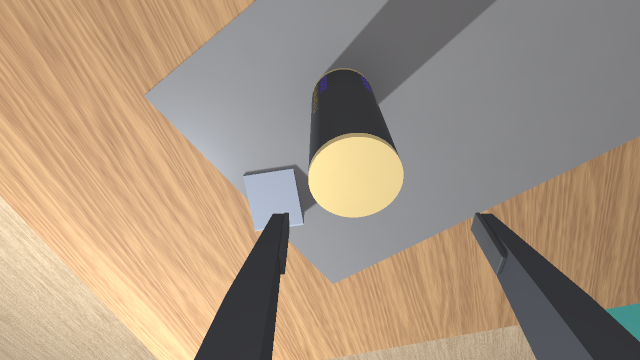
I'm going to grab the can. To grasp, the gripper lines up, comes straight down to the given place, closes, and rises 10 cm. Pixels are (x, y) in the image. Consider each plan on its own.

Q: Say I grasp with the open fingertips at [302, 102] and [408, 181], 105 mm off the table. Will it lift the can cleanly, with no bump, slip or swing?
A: Yes.

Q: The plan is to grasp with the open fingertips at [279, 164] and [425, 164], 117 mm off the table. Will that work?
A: Yes

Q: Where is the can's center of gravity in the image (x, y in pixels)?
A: [347, 130]

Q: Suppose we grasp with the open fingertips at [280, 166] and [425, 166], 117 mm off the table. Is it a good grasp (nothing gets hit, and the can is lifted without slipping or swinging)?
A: Yes

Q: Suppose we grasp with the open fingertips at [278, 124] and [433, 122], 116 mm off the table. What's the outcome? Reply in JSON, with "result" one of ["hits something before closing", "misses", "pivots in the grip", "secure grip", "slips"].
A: {"result": "slips"}

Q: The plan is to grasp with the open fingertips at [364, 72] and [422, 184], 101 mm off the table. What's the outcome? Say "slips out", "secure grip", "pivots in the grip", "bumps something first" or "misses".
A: slips out

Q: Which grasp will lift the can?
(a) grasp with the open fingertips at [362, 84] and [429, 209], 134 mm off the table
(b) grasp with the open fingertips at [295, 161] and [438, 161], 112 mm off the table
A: (b)

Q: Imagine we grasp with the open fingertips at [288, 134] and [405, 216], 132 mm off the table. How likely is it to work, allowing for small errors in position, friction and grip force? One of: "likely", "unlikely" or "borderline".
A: borderline

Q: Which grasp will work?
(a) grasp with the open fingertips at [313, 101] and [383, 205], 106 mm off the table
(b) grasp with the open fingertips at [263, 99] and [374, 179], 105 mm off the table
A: (a)

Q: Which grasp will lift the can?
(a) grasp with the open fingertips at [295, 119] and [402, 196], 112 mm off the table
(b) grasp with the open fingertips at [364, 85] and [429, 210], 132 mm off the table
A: (a)
